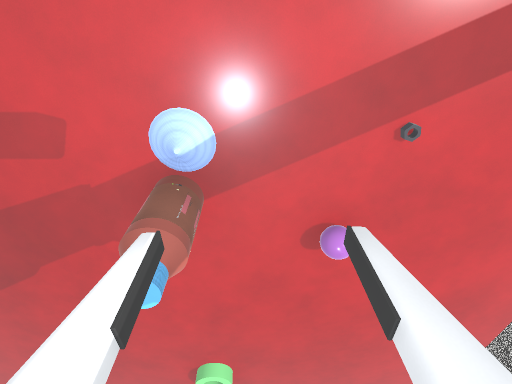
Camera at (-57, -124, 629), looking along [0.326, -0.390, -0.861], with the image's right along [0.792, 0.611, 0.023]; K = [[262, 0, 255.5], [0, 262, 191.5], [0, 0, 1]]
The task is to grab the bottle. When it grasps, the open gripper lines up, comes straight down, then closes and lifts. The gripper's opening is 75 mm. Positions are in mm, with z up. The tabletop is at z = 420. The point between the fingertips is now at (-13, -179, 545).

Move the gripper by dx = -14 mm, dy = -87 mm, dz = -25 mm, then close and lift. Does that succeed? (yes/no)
yes

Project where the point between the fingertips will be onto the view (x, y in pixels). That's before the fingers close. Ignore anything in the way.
(147, 288)

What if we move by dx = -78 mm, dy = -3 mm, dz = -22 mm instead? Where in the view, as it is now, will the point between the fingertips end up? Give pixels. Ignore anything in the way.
(88, 113)

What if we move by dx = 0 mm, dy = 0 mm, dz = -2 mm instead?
(254, 234)

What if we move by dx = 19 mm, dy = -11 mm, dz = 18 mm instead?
(277, 305)

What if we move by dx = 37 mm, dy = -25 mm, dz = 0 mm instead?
(282, 302)

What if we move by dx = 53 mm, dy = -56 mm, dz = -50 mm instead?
(264, 273)

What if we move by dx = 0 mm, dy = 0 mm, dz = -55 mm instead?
(252, 175)

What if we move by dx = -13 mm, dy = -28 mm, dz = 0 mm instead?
(191, 262)

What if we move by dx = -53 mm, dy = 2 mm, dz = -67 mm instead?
(179, 113)
